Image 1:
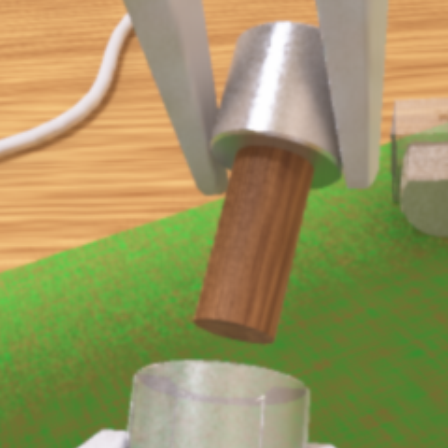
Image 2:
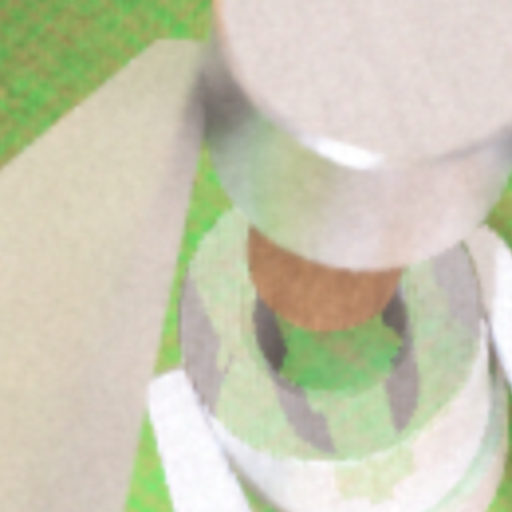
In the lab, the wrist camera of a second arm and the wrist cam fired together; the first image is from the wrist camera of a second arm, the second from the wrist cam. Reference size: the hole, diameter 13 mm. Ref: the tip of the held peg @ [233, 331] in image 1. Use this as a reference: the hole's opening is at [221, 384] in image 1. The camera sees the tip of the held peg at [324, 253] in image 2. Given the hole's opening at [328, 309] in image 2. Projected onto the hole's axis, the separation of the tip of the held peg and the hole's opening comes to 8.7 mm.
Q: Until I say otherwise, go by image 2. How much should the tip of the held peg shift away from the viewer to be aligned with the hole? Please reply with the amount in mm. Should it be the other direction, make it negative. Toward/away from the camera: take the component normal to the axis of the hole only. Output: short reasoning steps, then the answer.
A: Image 2: tip at [324, 253], hole at [328, 309]
Image 1: tip at [233, 331], hole at [221, 384]
Let g be the gap along the axis, d the offset away from image 2's camera, and s the offset to the right in image 2
s ≈ 0.9 mm
In image 2 it looks 4.2 mm out along the axis: 0.34 g + 0.94 d - 0.01 s = 4.2
In image 1 it looks 8.2 mm out along the axis: 0.97 g - 0.24 d + 0.04 s = 8.2
Solving: g = 8.7 mm, d = 1.3 mm
=> -1.3
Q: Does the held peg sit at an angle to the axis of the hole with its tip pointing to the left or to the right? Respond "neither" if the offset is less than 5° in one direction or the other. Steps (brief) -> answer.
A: Tip at [324, 253]
30 mm back along its center line: [363, 106]
If it were straight, that would be at [282, 93]
The difference has a component of 73.8 px to the right
At about 14.86 px/mm, that's 73.8 / 14.86 = 5.0 mm
Its rear end leans asin(5.0 / 30) = 10° that way, so its tip points to the left
=> left
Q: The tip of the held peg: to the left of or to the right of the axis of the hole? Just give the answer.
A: right
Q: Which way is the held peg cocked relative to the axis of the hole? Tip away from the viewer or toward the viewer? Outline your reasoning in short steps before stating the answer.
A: Tip at [324, 253]
30 mm back along its center line: [363, 106]
If it were straight, that would be at [282, 93]
The difference has a component of 30.8 px toward the viewer
At about 13.57 px/mm, that's 30.8 / 13.57 = 2.3 mm
Its rear end leans asin(2.3 / 30) = 4° that way, so its tip points away from the viewer
=> away
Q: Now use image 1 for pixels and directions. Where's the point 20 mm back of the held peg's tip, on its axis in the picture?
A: [263, 209]
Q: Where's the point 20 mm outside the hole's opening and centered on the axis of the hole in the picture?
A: [232, 258]
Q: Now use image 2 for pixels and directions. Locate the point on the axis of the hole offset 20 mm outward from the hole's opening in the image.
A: [303, 219]
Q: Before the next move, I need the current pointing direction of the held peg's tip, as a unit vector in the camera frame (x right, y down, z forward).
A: [-0.05, 0.52, 0.85]
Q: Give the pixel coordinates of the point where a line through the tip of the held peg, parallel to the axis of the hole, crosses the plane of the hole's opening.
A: [334, 291]
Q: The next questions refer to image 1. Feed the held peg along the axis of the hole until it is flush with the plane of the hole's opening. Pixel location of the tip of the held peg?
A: [228, 387]
